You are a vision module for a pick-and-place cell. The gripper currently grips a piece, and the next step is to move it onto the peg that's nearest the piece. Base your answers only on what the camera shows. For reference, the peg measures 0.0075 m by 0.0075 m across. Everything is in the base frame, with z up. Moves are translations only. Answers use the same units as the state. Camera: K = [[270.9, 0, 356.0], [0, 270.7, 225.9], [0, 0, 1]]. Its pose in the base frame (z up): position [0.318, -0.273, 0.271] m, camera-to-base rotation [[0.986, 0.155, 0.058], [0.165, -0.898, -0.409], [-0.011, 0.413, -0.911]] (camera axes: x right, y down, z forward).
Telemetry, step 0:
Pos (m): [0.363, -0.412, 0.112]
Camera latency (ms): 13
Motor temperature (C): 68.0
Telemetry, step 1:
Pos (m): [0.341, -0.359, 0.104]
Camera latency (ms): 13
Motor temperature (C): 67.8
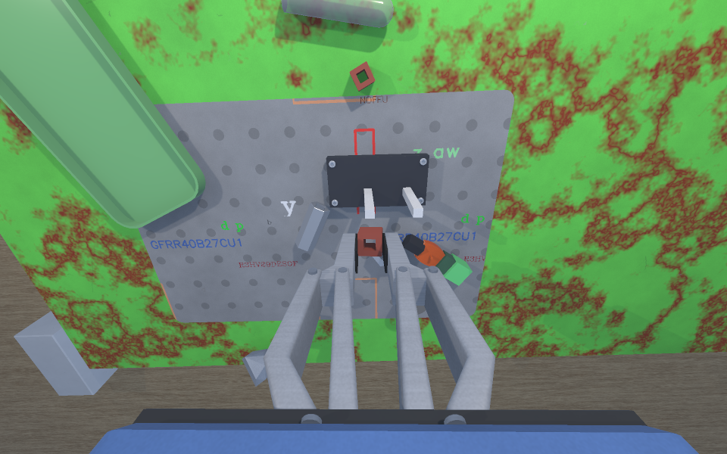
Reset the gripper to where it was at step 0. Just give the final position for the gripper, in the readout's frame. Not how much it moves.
[0.363, -0.412, 0.112]

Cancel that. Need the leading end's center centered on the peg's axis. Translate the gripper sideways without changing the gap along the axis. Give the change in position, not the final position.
[-0.001, 0.007, 0.000]

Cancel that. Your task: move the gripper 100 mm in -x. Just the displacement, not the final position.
[-0.100, 0.000, 0.000]
